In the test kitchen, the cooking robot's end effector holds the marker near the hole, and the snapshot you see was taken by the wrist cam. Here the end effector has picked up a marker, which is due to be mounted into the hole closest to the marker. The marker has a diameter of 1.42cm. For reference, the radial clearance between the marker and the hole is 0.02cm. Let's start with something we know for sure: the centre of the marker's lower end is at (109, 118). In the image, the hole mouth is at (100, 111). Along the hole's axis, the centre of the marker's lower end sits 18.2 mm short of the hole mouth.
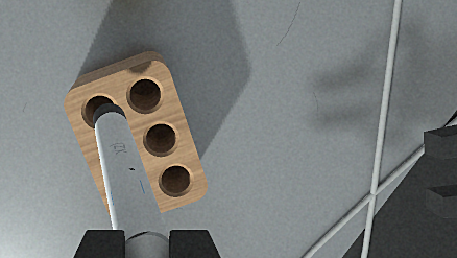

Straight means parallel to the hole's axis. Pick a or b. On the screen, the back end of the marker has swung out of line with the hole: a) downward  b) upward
a
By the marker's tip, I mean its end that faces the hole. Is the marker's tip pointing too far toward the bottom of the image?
No
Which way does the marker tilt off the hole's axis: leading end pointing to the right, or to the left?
left
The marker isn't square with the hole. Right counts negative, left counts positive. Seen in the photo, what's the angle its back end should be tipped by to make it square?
7°
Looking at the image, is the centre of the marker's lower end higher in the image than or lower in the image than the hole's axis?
higher
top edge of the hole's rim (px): (99, 96)
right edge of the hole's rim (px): (115, 111)
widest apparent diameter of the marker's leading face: 28 px
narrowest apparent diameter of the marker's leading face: 26 px
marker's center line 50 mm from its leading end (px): (121, 165)
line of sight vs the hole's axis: 13°
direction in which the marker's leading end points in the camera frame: [-0.16, -0.44, 0.88]
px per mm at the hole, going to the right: 2.1
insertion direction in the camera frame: [-0.03, -0.35, 0.94]
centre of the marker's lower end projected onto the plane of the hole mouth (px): (110, 109)
